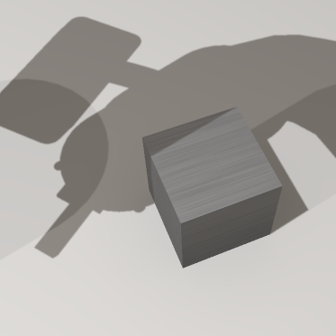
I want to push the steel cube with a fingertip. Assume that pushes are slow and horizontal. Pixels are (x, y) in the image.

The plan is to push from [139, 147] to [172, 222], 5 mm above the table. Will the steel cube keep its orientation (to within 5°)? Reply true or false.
false
